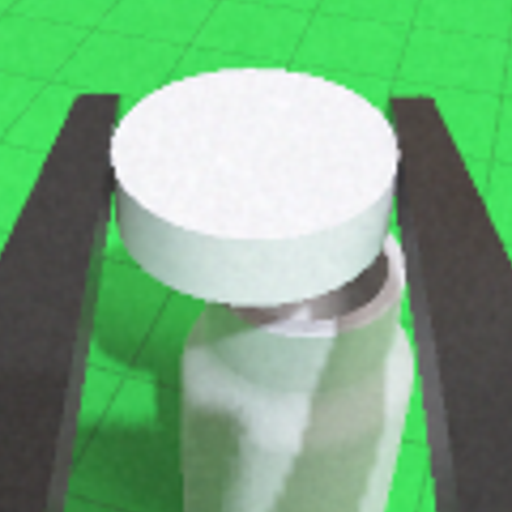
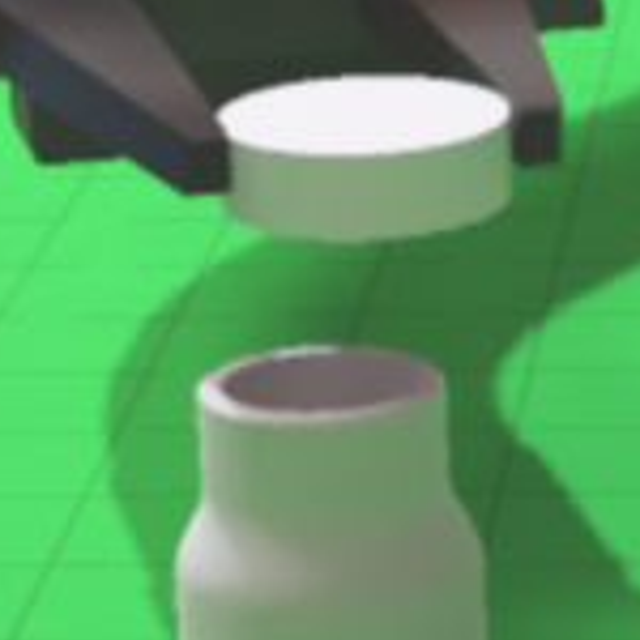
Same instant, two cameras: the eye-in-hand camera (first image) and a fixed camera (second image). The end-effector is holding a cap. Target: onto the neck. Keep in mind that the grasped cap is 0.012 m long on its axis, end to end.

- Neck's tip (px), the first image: (306, 262)
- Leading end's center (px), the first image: (253, 211)
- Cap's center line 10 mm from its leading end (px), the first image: (254, 154)
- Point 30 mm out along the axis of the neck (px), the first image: (317, 111)
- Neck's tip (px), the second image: (320, 381)
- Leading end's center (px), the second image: (365, 200)
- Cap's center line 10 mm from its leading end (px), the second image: (362, 126)
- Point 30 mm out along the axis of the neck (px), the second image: (309, 159)
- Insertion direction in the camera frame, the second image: [0.04, 0.94, 0.35]
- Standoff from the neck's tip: 20.8 mm
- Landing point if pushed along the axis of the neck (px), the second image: (372, 350)
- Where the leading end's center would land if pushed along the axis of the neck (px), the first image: (249, 312)
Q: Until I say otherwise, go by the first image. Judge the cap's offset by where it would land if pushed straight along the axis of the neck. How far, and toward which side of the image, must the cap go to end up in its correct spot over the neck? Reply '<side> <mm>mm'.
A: right 8.4mm
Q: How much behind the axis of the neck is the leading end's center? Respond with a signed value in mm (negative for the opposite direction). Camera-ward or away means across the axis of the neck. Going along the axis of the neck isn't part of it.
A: -12.1
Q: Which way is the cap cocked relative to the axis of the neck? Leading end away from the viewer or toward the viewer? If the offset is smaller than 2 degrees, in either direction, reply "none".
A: none
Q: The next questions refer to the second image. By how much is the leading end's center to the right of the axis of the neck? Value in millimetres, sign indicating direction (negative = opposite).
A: 7.1
